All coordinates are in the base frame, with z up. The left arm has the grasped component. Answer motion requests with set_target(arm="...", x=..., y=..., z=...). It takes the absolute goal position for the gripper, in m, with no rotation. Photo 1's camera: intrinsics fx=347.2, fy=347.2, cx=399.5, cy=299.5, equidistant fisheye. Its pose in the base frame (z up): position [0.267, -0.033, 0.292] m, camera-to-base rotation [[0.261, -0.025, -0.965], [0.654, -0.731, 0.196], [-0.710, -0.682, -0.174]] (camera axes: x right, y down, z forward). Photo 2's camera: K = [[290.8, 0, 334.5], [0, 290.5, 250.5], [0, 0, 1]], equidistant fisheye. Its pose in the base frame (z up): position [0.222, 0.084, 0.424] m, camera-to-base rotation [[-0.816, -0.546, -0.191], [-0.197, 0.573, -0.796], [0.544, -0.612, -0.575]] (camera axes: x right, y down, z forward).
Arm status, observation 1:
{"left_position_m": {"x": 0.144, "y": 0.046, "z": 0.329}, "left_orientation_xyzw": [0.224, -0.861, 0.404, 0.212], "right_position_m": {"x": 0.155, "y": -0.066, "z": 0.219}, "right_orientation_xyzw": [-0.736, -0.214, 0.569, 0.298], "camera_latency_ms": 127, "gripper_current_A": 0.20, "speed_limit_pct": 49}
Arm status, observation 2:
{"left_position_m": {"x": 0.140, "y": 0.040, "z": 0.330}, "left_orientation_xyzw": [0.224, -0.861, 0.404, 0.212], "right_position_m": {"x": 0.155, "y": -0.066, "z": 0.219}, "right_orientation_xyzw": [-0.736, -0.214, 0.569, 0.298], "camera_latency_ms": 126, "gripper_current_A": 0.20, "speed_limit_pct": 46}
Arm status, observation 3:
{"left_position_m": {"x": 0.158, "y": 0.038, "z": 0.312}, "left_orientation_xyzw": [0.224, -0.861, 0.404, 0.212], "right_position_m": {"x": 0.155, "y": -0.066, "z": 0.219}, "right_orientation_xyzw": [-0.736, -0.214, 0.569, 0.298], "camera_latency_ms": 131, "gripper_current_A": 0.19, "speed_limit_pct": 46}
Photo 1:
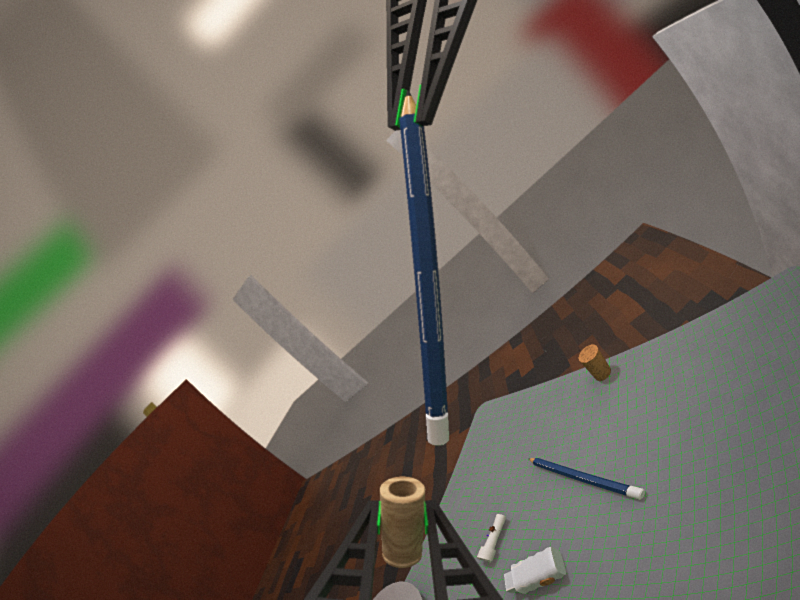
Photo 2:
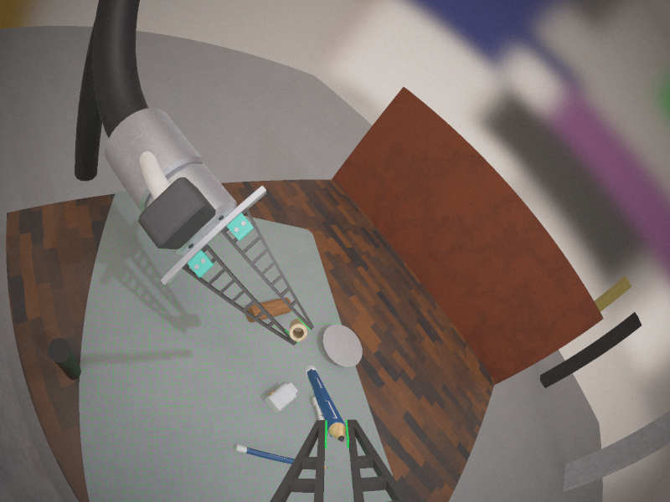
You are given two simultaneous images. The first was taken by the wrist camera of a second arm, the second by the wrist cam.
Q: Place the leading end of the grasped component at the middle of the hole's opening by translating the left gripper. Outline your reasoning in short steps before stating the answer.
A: Now at {"x": 0.158, "y": 0.038, "z": 0.312}
Move by {"x": 0.025, "y": -0.019, "z": 0.013}
x: 0.158 + 0.025 = 0.183
y: 0.038 - 0.019 = 0.019
z: 0.312 + 0.013 = 0.325
So: set_target(arm="left", x=0.183, y=0.019, z=0.325)
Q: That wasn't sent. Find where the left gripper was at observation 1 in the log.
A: {"x": 0.144, "y": 0.046, "z": 0.329}
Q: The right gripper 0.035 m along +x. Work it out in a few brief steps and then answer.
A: Now at {"x": 0.155, "y": -0.066, "z": 0.219}
Move by {"x": 0.035, "y": 0.000, "z": 0.000}
x: 0.155 + 0.035 = 0.190
y: -0.066 + 0.000 = -0.066
z: 0.219 + 0.000 = 0.219
So: set_target(arm="right", x=0.190, y=-0.066, z=0.219)
